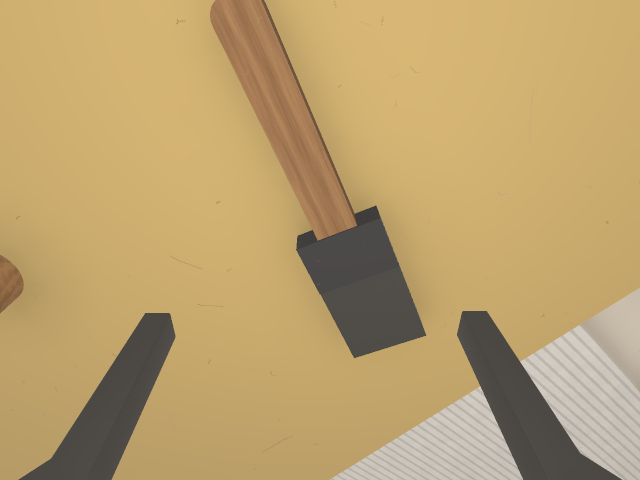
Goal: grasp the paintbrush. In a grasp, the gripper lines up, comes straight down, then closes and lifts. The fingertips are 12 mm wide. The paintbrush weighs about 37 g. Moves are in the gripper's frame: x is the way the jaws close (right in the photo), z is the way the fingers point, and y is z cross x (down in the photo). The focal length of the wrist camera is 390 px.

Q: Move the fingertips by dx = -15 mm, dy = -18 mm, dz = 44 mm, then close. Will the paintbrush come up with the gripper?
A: Yes
